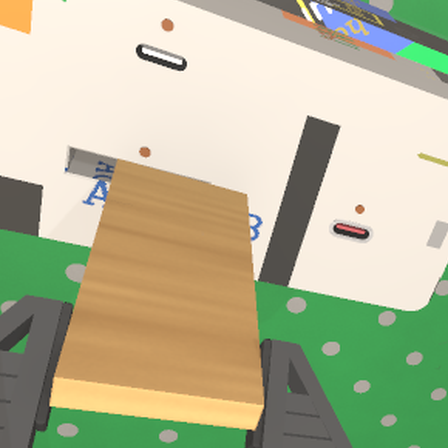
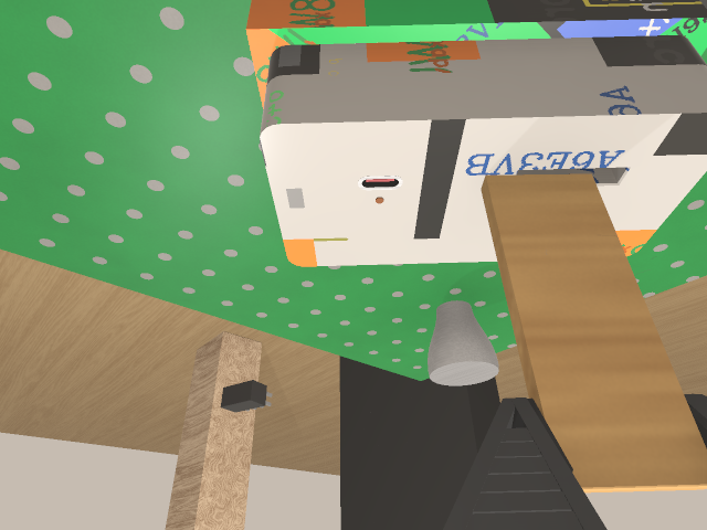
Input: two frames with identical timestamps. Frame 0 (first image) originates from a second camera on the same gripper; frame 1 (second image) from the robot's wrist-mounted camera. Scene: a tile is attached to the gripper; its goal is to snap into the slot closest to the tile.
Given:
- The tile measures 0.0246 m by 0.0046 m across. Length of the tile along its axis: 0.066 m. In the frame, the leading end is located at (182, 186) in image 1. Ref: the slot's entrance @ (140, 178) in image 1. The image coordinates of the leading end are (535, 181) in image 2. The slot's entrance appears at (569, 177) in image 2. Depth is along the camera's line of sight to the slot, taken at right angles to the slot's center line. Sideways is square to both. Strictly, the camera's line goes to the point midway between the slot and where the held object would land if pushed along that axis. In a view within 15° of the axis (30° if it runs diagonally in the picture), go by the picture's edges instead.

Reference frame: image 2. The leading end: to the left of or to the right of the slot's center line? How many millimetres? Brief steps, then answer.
Leading end at (535, 181), slot at (569, 177)
Gap along the axis ≈ 0.1 mm
Pushed straight in, it lands at (535, 180)
Its miss has a component of 33.2 px to the left
Scale that way ≈ 4.71 px/mm
Offset = 33.2 / 4.71 = 7.0 mm
Final answer: left, 7.0 mm
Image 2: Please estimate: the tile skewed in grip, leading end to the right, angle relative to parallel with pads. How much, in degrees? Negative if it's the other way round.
0
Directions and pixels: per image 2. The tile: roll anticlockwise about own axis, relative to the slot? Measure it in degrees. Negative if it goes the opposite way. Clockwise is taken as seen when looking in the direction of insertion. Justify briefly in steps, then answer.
Across its leading end, its midline runs from (482, 181) to (587, 180)
Matched to the slot, that would run from (482, 182) to (587, 179)
So it's rolled about 1° clockwise
Final answer: -1
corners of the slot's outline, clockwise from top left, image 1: (69, 148), (209, 183), (204, 206), (66, 173)
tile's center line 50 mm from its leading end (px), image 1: (169, 333)
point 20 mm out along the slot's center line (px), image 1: (130, 226)
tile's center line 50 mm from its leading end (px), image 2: (602, 391)
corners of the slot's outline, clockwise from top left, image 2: (518, 171), (628, 168), (618, 184), (512, 187)
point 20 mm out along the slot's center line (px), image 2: (595, 247)
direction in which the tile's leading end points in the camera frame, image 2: [-0.02, -0.83, 0.55]
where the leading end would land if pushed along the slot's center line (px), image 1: (182, 186)
